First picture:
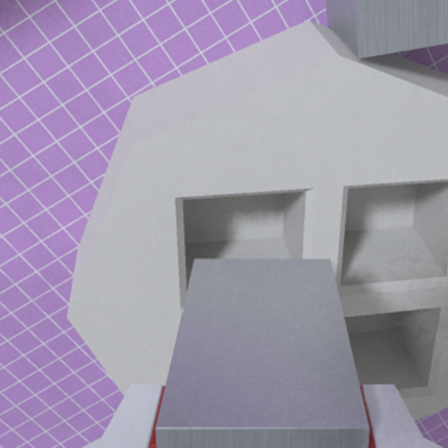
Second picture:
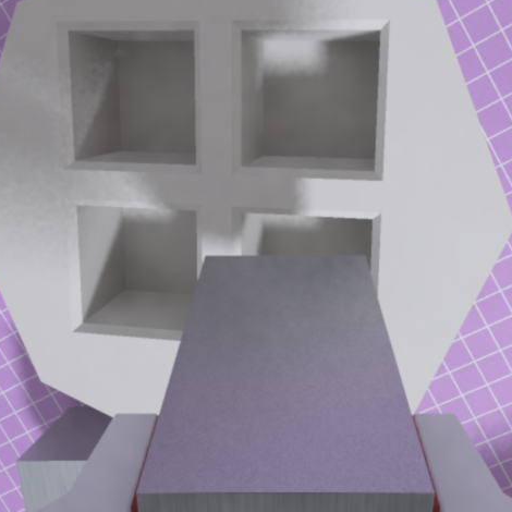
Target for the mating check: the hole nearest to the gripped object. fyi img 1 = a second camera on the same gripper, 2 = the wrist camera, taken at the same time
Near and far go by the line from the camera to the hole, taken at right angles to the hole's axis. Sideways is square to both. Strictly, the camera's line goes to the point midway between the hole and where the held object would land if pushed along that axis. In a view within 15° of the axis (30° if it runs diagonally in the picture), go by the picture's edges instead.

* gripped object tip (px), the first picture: (262, 319)
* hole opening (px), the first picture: (246, 251)
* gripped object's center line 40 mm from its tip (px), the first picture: (262, 438)
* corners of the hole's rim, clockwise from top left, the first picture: (183, 203), (307, 195), (302, 294), (187, 304)
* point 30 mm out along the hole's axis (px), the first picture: (263, 325)
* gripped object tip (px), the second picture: (285, 324)
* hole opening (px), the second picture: (303, 281)
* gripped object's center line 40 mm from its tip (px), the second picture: (285, 480)
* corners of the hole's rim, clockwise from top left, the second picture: (239, 214), (372, 220), (367, 349), (239, 338)
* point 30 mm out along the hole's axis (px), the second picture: (283, 328)
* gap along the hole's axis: 27.9 mm
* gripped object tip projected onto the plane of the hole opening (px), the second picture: (303, 281)
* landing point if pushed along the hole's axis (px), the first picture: (246, 251)
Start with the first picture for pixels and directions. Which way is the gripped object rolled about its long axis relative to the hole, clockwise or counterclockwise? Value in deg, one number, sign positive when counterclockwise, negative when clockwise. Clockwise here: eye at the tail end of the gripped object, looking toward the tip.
0.0
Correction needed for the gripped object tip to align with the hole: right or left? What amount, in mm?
left, 0.1 mm
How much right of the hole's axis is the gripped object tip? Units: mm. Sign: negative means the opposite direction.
0.1
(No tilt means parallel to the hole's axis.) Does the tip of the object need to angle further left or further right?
Further left
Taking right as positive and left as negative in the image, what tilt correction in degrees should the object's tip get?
-7.0°
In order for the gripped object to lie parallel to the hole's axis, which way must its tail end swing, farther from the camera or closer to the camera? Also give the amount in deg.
farther, 11.9°
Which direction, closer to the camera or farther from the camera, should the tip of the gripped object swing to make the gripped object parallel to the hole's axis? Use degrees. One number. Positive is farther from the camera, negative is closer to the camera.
-11.9
